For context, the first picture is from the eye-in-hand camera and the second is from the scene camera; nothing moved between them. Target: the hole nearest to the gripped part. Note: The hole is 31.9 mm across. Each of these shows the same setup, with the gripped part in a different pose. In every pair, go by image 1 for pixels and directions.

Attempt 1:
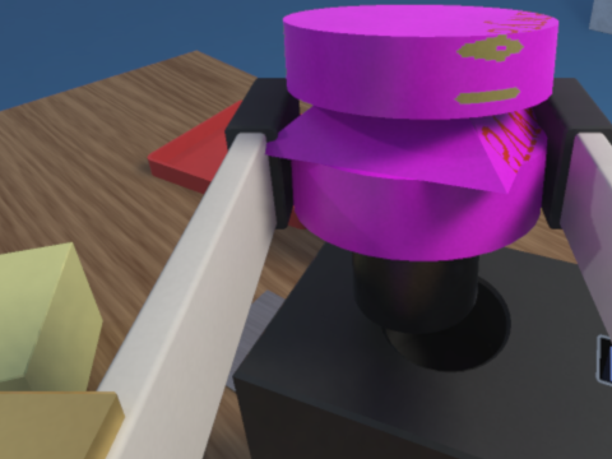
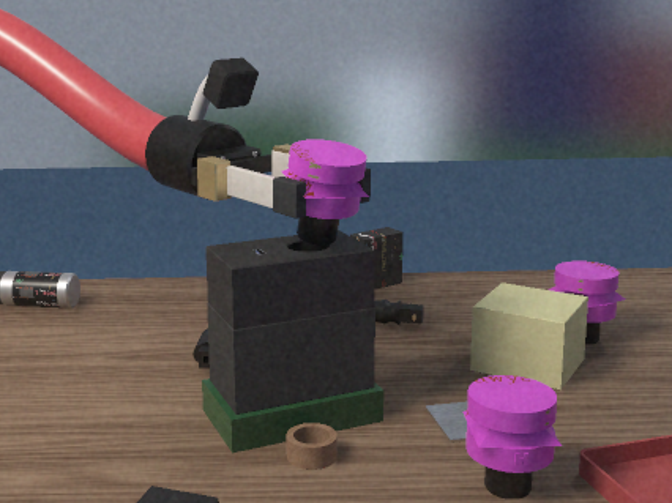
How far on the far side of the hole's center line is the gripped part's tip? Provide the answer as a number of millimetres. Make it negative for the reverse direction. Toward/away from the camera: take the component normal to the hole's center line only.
0.6
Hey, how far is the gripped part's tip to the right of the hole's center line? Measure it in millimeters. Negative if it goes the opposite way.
-8.0
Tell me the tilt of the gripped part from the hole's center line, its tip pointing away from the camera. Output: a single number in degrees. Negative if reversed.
-12
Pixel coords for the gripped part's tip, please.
(414, 293)

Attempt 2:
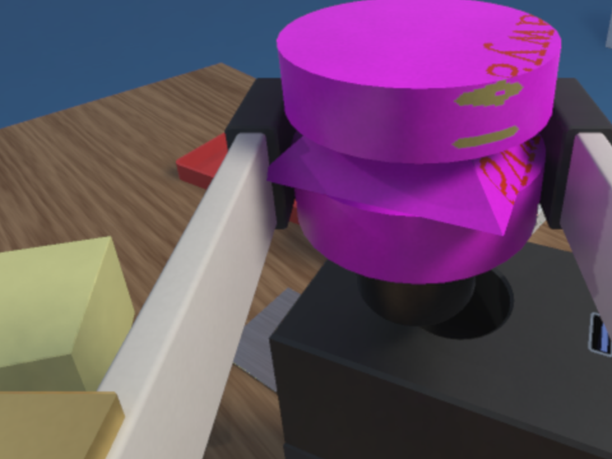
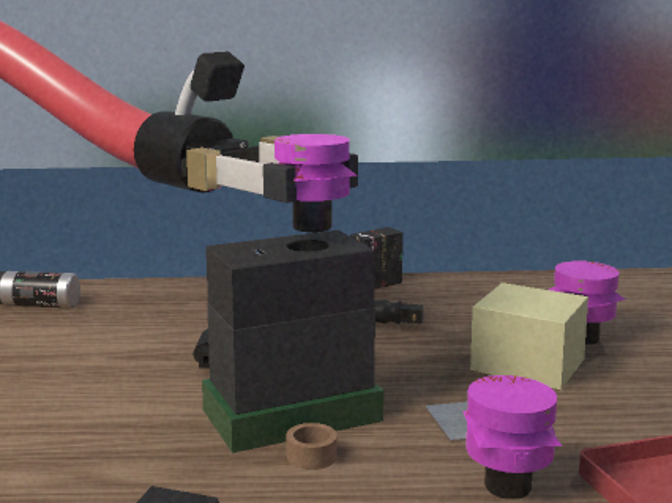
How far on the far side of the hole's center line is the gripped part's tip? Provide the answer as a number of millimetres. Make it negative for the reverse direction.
-8.3
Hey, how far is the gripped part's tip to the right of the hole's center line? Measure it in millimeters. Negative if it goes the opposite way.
-11.1
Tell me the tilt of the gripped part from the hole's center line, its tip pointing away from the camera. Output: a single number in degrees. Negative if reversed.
0
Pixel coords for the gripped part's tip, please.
(415, 281)
